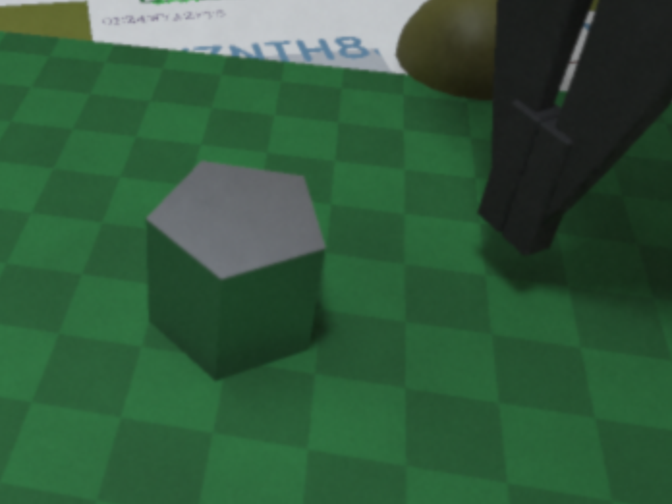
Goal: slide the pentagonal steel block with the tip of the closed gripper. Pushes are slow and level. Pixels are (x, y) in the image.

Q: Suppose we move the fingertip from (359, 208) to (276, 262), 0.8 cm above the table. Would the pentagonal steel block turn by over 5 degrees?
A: No
